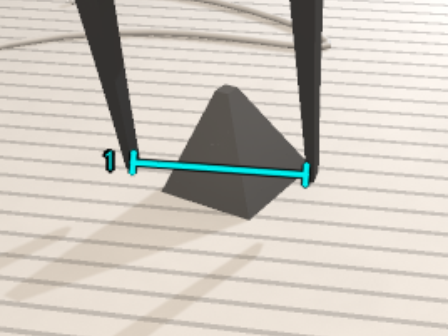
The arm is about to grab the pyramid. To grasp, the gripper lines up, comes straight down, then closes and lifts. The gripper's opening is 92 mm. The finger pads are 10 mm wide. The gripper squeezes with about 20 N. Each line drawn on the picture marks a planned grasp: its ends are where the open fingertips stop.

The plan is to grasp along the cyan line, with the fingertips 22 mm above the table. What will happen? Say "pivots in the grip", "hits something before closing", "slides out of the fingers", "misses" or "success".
slides out of the fingers
